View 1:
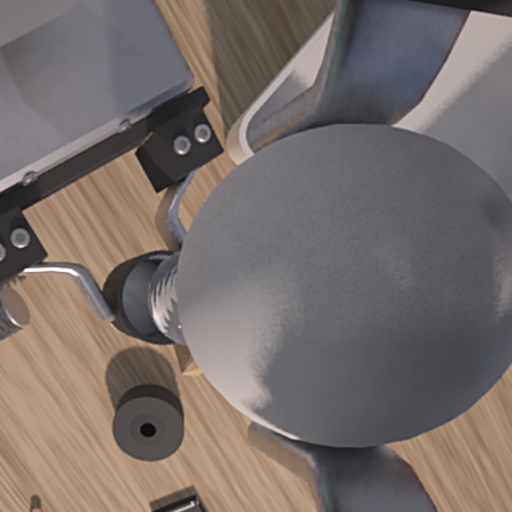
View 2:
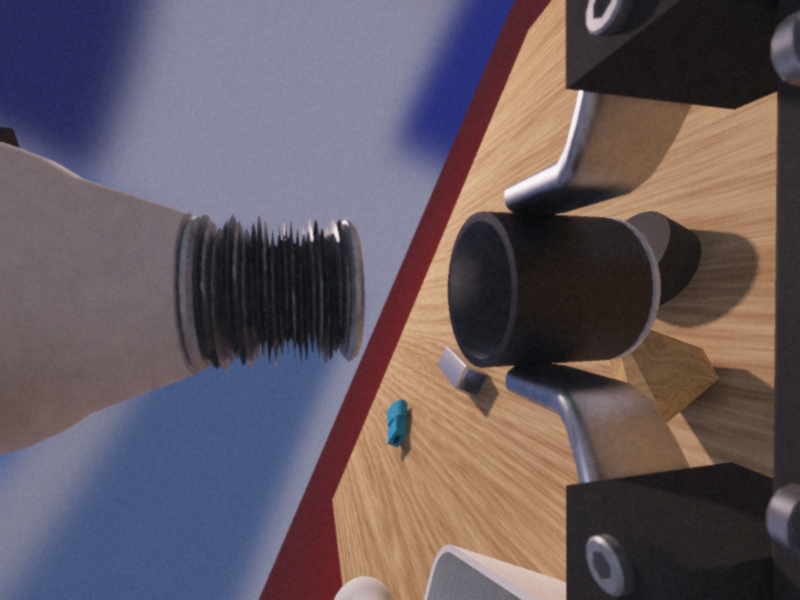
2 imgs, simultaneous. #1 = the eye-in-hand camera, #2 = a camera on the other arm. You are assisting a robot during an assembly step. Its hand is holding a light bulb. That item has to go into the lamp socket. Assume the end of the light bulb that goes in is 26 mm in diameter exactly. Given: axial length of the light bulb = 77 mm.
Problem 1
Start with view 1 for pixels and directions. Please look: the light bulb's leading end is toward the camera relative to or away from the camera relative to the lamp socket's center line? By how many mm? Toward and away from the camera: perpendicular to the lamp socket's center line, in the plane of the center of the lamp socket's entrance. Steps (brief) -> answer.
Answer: View 1: leading end at (192, 297), lamp socket at (163, 297)
View 2: leading end at (352, 290), lamp socket at (475, 290)
Let g be the gap along the axis, d the offset away from view 1's camera, and s the offset downward in view 1
s ≈ 0.0 mm
In view 1 it looks 7.5 mm out along the axis: 0.31 g + 0.95 d = 7.5
In view 2 it looks 22.0 mm out along the axis: 0.9 g + 0.22 d + 0.37 s = 22.0
Solving: g = 24.5 mm, d = -0.1 mm
So: toward, 0.1 mm
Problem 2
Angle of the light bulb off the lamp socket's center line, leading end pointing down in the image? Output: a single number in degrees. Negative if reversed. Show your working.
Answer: Leading end at (192, 297)
50 mm back along its center line: (310, 289)
If it were straight, that would be at (309, 297)
The difference has a component of 7.9 px up in the image
At about 6.34 px/mm, that's 7.9 / 6.34 = 1.2 mm
Its tail end leans asin(1.2 / 50) = 1° that way, so its leading end points down in the image
So: 1
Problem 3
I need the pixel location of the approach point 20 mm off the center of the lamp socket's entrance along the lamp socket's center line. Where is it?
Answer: (186, 297)
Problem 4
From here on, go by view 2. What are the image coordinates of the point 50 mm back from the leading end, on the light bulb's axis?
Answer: (14, 298)
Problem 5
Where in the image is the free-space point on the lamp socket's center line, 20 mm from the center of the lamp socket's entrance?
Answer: (376, 290)
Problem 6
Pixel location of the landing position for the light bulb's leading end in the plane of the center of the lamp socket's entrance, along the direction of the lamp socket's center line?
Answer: (475, 289)
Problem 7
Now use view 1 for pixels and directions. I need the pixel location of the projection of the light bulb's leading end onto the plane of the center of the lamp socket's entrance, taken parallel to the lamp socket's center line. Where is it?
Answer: (163, 297)
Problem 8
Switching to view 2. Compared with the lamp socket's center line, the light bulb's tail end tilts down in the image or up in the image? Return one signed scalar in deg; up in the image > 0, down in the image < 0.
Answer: -1
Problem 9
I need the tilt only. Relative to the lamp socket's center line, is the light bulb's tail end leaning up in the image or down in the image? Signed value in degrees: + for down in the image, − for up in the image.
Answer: 1
